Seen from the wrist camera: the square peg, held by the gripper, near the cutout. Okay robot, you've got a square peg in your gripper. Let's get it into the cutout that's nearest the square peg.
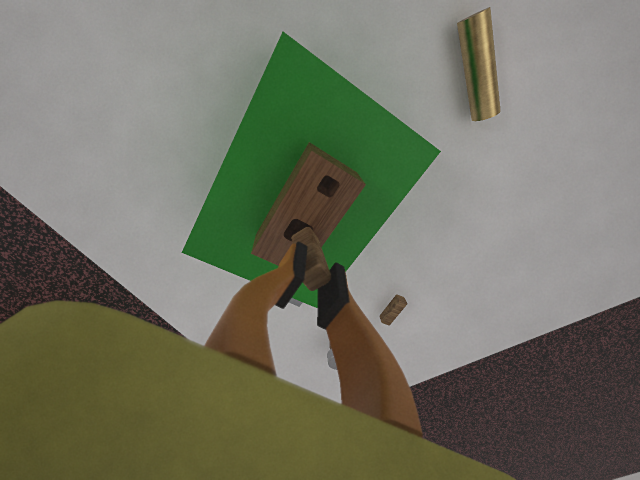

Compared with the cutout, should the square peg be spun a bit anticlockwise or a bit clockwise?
anticlockwise
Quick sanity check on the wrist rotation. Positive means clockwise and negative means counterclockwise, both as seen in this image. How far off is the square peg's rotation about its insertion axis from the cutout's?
27°
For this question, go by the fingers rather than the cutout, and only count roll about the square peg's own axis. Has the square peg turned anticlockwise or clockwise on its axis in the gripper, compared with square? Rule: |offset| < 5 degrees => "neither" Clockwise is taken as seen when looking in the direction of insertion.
clockwise
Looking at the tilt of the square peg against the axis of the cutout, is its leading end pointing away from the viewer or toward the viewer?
toward
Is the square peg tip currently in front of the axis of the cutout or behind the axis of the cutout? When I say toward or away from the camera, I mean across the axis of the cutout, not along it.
behind
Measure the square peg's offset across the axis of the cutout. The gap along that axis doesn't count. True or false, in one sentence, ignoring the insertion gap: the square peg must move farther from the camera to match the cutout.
False, it must not move farther from the camera.
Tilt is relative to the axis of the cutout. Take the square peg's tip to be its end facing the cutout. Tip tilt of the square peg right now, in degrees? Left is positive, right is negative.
+6°
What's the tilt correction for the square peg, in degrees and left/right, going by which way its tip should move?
6° right
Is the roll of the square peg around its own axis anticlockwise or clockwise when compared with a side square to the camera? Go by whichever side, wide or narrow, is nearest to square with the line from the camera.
anticlockwise
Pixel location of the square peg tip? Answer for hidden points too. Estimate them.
(305, 238)
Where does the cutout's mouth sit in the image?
(298, 232)
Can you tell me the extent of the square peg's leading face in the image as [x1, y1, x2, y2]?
[291, 226, 317, 249]
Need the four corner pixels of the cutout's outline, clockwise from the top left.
(293, 216), (315, 228), (302, 246), (281, 236)
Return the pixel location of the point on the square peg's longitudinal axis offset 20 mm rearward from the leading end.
(309, 256)
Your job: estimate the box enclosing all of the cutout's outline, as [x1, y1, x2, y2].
[281, 216, 315, 246]
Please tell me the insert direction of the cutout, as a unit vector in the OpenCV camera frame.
[-0.08, -0.49, 0.87]
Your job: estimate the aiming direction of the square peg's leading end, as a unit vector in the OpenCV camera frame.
[-0.18, -0.51, 0.84]
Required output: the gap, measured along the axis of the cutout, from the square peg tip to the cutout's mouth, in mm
2.8
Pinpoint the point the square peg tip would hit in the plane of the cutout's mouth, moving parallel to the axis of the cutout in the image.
(304, 236)
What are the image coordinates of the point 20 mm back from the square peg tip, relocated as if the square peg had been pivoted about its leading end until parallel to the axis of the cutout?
(306, 255)
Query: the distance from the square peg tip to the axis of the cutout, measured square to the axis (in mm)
4.9
